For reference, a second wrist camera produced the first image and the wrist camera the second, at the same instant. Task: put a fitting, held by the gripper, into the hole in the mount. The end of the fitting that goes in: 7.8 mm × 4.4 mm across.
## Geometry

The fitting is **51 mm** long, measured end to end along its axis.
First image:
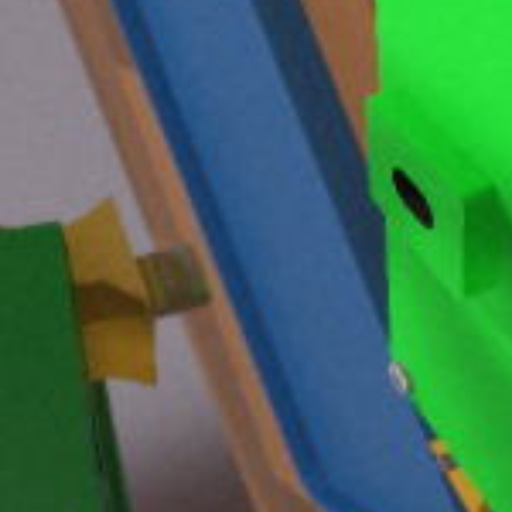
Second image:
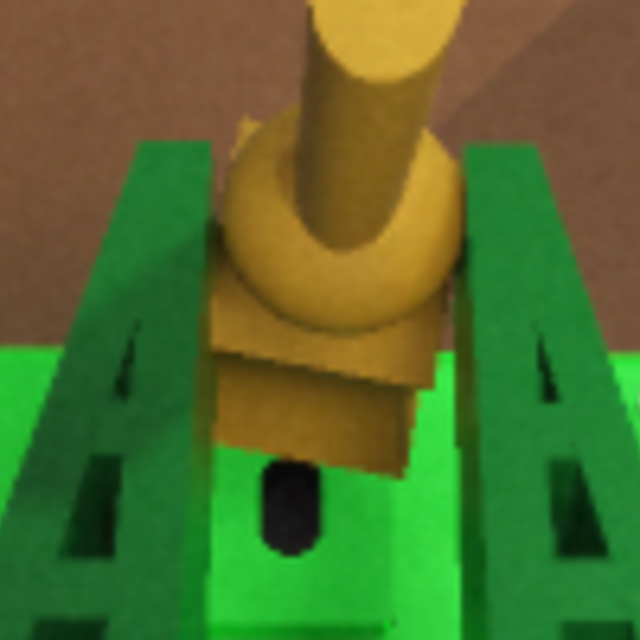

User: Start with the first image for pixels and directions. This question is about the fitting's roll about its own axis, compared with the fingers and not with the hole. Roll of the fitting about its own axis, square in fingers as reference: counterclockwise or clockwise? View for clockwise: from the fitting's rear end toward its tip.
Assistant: clockwise
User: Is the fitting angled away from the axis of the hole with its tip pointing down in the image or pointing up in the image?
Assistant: down
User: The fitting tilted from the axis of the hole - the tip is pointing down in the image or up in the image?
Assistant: down
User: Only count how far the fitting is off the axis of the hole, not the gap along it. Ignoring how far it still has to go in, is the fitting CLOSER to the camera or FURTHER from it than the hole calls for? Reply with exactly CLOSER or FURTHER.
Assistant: CLOSER
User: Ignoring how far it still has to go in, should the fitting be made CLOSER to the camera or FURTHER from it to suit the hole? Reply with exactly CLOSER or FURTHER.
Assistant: FURTHER
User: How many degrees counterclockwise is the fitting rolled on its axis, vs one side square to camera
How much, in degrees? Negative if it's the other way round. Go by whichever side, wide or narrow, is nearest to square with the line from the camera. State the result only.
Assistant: +33.1
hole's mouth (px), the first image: (412, 198)
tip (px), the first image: (200, 273)
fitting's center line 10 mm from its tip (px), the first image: (114, 295)
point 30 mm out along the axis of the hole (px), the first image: (171, 294)
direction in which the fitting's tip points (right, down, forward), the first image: [0.97, -0.23, 0.04]
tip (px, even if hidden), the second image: (306, 398)
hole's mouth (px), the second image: (291, 504)
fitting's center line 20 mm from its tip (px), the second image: (332, 264)
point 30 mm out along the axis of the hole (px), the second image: (284, 377)
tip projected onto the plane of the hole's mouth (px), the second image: (309, 506)
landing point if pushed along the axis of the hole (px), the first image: (413, 189)
